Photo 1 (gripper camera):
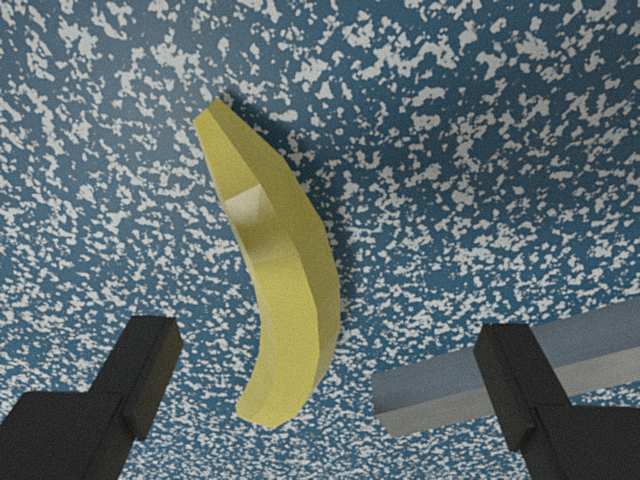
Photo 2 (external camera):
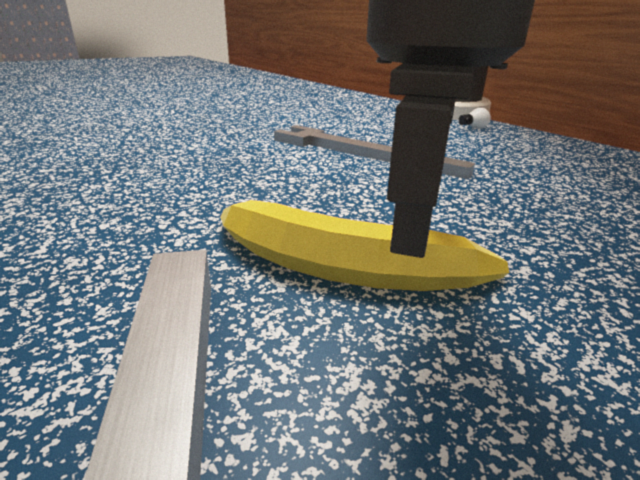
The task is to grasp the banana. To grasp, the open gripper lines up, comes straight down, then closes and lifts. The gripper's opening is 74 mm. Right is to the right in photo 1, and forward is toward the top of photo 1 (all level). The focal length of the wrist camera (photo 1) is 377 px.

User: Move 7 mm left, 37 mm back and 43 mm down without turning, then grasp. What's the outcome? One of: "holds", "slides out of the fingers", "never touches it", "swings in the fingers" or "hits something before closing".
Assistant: holds

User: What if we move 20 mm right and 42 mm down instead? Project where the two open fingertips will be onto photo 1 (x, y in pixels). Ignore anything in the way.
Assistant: [280, 235] and [498, 238]

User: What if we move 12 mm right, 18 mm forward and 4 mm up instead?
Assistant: [212, 291] and [561, 298]

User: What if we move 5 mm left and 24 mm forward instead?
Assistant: [134, 255] and [480, 262]

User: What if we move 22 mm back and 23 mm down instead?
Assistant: [216, 321] and [439, 326]

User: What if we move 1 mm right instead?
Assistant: [186, 330] and [482, 336]

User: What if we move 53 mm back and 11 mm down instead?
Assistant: [222, 405] and [430, 410]
